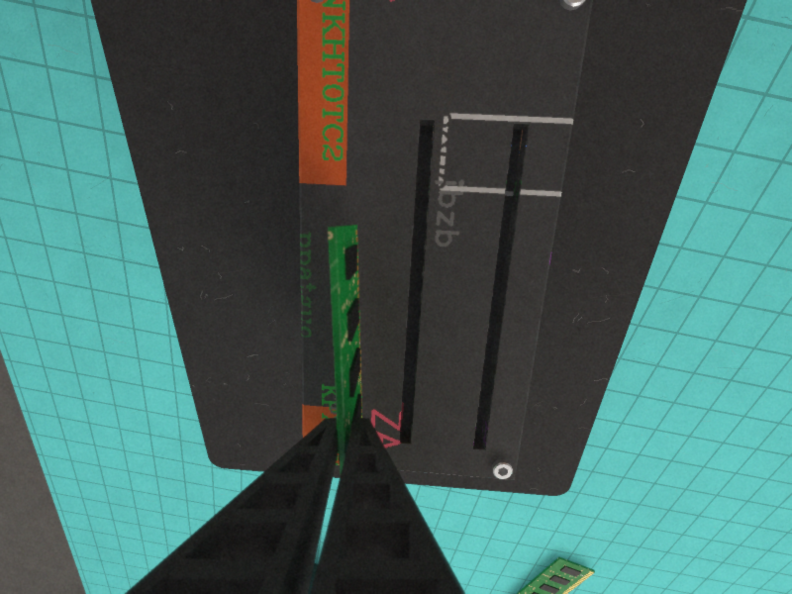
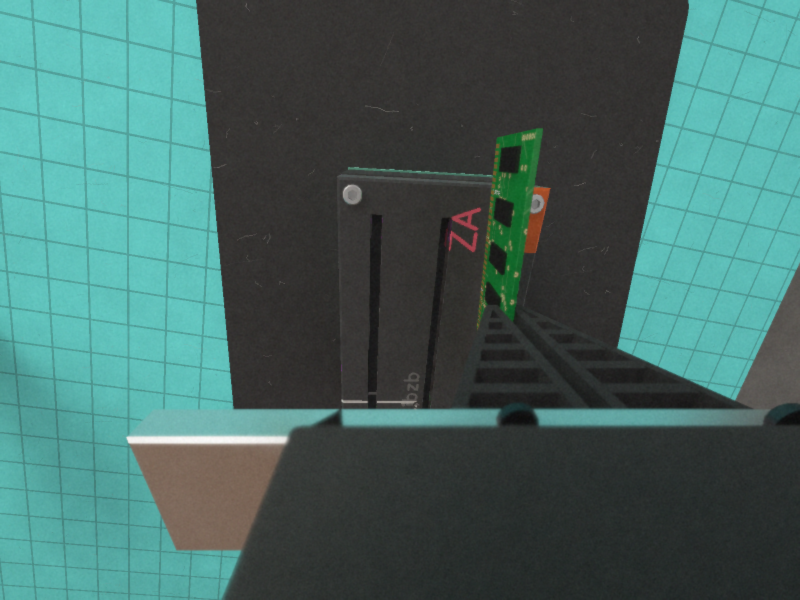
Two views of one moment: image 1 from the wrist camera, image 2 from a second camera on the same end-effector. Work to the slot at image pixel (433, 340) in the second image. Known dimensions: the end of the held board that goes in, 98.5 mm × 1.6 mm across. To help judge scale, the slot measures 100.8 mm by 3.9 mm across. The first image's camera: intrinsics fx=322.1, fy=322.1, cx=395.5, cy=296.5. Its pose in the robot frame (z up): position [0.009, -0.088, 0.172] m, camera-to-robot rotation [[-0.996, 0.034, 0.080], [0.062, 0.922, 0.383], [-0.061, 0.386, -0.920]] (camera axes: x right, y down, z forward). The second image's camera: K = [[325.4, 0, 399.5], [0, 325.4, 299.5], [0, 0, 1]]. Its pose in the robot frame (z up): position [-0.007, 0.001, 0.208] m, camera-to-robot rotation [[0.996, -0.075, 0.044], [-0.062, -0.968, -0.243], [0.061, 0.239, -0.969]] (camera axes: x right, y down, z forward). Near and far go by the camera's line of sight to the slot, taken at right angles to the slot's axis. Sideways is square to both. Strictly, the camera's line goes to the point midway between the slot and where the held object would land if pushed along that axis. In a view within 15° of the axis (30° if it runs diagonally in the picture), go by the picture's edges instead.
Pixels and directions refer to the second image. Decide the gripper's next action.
Tilt the held board's rear end 3 degrees right, pivoting on its leading end. Twist it 3 degrees clockwise, as seen from its rear end. Shift the held board 27.5 mm left and 16.0 mm away from the camera. Then guide it straight in.

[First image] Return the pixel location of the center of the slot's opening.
(414, 300)

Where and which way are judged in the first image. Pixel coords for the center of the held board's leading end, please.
(359, 384)

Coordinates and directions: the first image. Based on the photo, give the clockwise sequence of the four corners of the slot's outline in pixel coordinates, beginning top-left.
(420, 121), (434, 121), (410, 442), (399, 441)

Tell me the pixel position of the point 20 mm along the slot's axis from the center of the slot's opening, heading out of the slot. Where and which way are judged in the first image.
(415, 319)

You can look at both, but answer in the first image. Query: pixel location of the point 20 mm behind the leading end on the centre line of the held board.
(350, 422)

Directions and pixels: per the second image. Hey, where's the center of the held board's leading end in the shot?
(483, 282)

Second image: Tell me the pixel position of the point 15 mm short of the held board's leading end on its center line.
(494, 298)

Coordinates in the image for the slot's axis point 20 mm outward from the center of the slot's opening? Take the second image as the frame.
(441, 368)

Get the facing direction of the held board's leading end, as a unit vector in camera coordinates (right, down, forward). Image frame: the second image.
[0.00, -0.40, 0.92]

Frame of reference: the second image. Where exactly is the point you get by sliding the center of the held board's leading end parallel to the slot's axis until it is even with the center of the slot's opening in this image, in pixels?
(480, 279)

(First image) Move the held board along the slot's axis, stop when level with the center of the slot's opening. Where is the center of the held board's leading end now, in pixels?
(360, 378)
